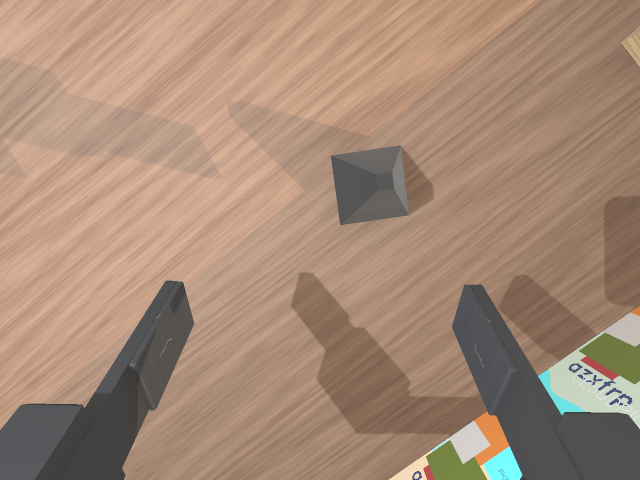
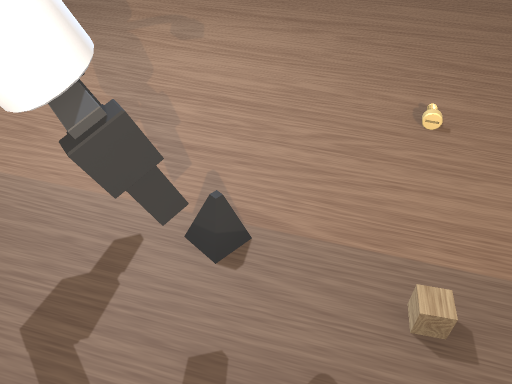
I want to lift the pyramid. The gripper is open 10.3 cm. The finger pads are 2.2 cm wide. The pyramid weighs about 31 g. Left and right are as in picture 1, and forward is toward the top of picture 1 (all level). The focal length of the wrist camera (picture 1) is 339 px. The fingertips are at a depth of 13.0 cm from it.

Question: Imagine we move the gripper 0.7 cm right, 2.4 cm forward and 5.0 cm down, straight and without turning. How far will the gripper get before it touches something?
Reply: All the way

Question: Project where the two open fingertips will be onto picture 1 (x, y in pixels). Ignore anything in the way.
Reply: (237, 229) and (434, 231)

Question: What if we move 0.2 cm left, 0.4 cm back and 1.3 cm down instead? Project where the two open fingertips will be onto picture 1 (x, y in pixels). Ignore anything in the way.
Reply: (197, 301) and (440, 305)

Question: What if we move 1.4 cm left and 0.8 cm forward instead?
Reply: (152, 281) and (422, 285)
